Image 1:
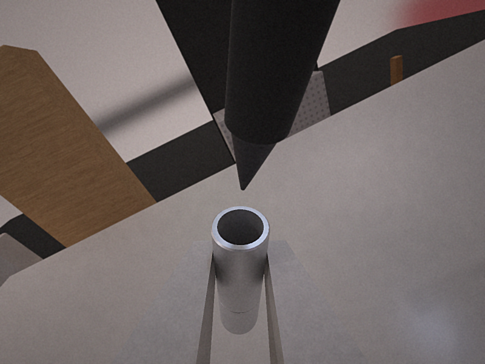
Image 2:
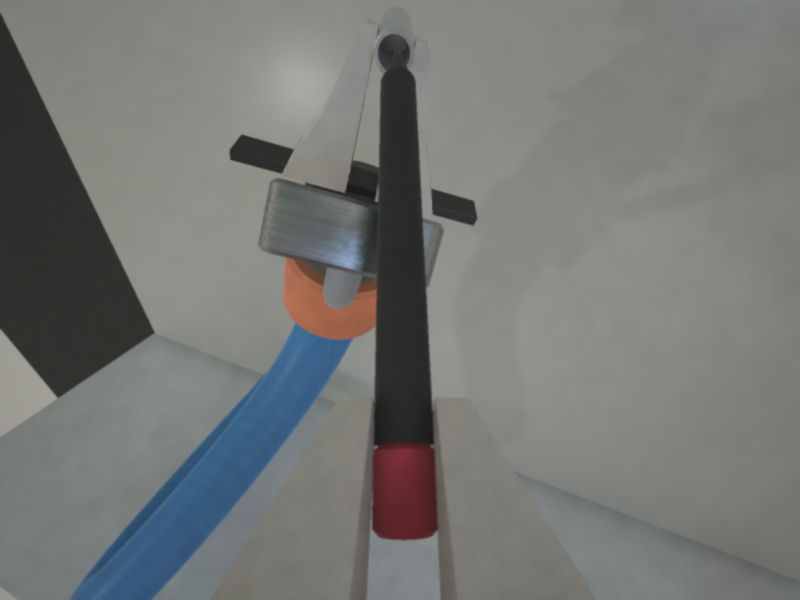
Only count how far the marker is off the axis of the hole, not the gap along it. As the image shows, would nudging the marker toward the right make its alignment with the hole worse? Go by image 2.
Yes
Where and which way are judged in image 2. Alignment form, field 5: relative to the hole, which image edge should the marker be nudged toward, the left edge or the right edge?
Left edge
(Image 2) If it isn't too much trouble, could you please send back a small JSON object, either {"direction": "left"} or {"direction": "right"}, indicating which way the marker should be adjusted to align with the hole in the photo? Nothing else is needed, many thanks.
{"direction": "left"}
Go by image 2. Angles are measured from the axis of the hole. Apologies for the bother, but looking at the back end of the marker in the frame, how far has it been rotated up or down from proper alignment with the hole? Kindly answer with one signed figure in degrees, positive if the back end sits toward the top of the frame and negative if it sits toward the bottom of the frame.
-17°
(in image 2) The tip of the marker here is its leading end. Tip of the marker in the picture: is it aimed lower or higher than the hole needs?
higher
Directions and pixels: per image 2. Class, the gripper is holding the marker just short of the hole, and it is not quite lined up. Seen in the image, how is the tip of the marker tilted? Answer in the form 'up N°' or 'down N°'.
up 17°
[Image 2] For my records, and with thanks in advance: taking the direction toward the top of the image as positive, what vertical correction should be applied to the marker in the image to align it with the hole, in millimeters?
-3.3 mm
